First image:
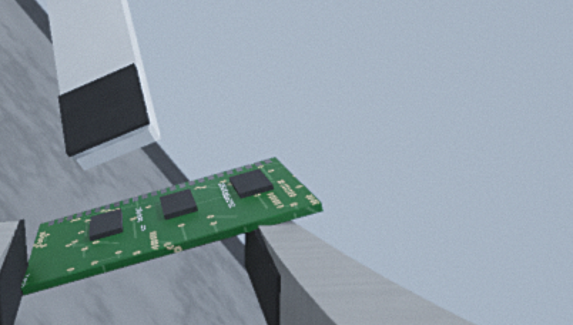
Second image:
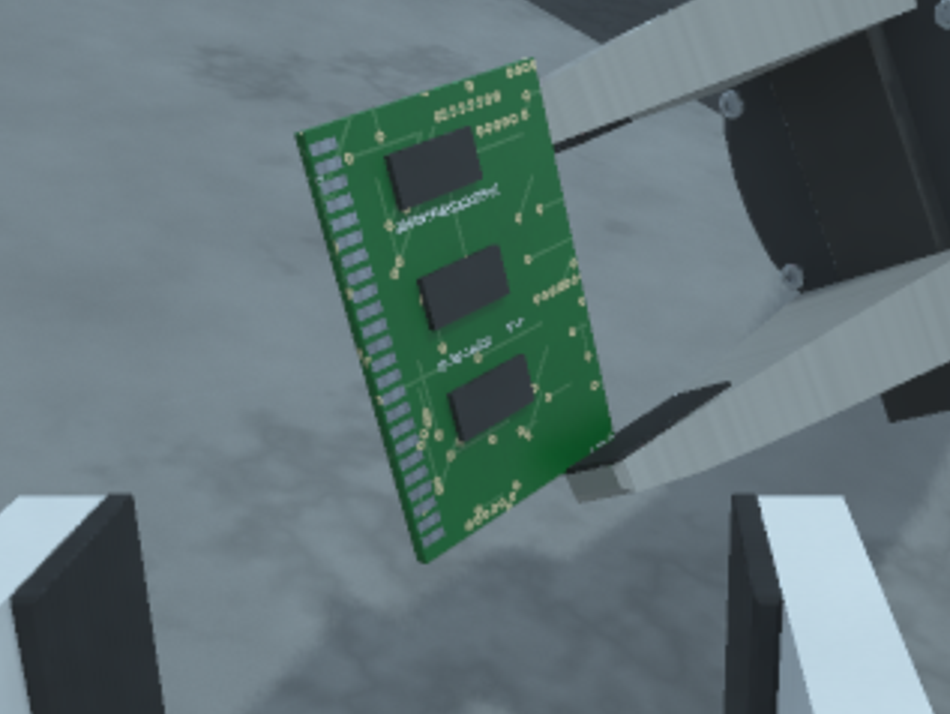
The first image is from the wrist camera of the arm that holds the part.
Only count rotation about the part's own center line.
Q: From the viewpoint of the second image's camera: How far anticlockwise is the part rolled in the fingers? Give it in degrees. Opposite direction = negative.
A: -13.9
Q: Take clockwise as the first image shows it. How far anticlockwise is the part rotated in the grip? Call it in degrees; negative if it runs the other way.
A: 13.9
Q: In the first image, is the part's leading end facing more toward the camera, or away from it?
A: away
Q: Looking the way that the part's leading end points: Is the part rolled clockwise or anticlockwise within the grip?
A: anticlockwise
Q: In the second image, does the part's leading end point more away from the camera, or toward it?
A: toward
